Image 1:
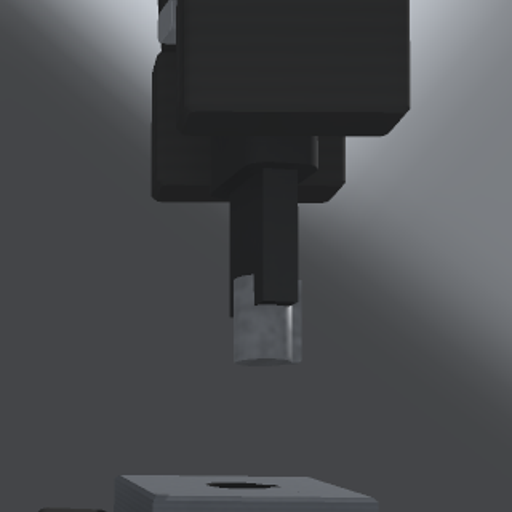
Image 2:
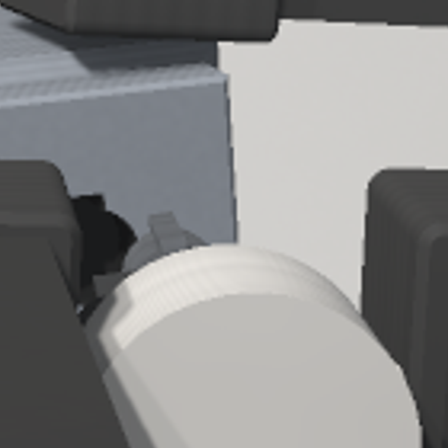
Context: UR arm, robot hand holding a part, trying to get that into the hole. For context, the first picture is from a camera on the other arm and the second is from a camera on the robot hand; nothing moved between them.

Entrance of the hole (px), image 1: [238, 485]
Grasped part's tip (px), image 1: [262, 362]
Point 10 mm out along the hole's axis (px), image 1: [242, 385]
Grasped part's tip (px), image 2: [168, 272]
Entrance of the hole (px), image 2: [91, 258]
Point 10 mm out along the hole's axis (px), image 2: [129, 291]
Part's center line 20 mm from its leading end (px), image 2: [206, 358]
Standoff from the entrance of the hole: 12 mm
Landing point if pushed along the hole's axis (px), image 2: [119, 232]
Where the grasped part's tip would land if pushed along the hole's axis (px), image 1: [257, 487]

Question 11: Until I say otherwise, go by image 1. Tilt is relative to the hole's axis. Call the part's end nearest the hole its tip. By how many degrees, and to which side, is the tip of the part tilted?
2° to the right

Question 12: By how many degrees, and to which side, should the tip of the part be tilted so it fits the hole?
2° to the left

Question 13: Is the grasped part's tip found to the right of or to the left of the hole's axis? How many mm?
Right, 2 mm

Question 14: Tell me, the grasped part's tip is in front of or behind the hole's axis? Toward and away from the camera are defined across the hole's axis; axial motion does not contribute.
In front

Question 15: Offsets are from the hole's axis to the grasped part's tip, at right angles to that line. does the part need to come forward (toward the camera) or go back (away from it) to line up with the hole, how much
back, 1 mm

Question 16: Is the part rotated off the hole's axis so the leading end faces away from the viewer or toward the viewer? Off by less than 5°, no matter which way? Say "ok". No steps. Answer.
Toward

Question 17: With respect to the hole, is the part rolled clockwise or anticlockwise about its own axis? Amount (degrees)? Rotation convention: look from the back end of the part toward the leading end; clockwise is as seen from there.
Anticlockwise, 4°

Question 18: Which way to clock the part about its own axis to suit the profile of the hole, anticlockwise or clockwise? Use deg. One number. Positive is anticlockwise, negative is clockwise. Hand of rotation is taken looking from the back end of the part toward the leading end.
-4
